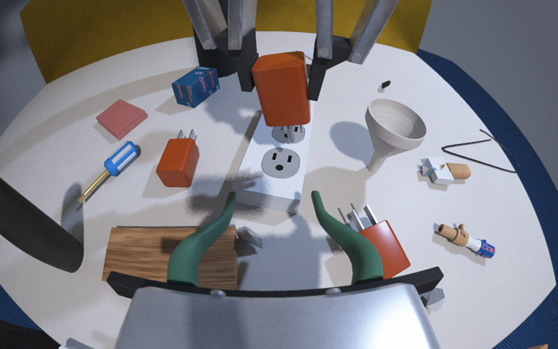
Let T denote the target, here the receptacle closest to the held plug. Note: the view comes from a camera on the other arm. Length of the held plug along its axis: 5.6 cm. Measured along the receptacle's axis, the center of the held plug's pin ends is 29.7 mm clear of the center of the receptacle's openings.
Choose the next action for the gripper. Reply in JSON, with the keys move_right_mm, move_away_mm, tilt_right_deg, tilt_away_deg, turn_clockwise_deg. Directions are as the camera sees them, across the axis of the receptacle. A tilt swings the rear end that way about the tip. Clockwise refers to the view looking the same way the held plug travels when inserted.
{"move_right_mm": -7.4, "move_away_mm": 0.4, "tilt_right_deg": 12, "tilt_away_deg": -2, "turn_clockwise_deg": 5}
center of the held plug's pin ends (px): (292,135)
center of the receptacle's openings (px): (280,162)
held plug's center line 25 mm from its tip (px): (287,105)
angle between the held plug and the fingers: 12.7 degrees
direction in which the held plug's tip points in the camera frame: [0.18, 0.64, 0.75]
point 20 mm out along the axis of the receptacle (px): (281,144)
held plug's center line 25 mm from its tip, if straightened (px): (295,106)
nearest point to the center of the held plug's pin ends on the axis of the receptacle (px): (282,134)
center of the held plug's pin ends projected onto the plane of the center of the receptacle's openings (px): (290,163)
